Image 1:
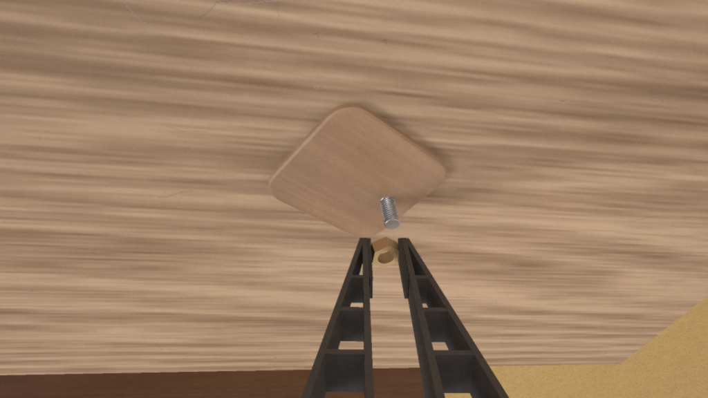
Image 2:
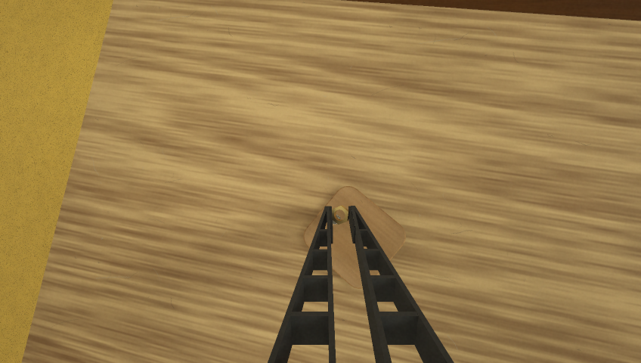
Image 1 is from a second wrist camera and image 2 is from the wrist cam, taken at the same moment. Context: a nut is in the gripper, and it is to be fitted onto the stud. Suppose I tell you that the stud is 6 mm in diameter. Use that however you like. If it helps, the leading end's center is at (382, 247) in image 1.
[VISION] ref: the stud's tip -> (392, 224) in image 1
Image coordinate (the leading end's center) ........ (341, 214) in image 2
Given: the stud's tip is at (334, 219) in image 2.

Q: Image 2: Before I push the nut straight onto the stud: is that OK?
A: Not yet. Tilt the nut's rear end 6.9° to the right and 6.8° toward the top of the picture, pivoting on its leading end. Shift the nut 5 mm to the left and 3 mm toward the bottom of the picture. Then guide it straight on.
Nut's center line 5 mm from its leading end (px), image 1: (386, 257)
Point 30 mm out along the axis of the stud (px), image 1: (406, 293)
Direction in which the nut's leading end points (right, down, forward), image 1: [-0.22, -0.61, 0.76]
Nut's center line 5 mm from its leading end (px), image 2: (339, 215)
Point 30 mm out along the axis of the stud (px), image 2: (330, 220)
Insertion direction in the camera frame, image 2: [0.13, 0.11, 0.99]
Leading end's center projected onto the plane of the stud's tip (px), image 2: (341, 214)
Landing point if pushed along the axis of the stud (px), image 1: (379, 231)
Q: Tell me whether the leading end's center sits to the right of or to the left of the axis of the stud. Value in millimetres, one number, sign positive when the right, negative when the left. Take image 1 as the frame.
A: -5
